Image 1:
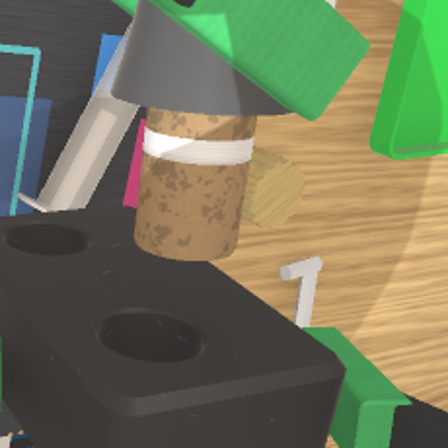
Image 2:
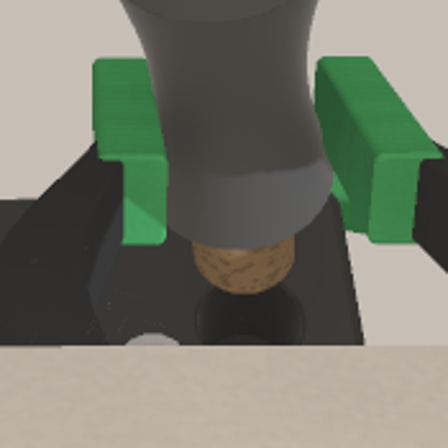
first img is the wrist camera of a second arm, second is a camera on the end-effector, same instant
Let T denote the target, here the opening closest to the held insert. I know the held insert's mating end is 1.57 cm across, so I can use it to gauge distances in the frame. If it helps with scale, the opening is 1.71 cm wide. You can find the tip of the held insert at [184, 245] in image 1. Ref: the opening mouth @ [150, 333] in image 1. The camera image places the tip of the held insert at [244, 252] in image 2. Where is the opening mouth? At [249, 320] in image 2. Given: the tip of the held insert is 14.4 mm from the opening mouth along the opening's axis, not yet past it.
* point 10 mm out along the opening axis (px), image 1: [158, 276]
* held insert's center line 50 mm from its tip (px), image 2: [225, 37]
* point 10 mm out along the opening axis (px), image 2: [252, 290]
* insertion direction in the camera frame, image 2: [0.09, 0.63, 0.77]
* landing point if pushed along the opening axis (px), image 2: [241, 296]
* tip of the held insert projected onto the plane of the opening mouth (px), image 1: [171, 327]
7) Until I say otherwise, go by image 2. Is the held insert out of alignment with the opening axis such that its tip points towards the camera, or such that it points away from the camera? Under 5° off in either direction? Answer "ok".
ok
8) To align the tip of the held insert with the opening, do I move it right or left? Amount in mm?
right, 1.7 mm
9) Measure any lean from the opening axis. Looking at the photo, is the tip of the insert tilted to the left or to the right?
To the right.
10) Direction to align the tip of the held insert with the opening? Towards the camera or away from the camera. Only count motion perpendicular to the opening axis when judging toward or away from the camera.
towards
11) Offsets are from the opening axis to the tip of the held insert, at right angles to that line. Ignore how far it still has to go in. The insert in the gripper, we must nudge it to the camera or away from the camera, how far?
To the camera, 4.2 mm.
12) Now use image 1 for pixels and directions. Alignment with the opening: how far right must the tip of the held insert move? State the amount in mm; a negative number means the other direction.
-3.1
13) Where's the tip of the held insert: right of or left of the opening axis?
right
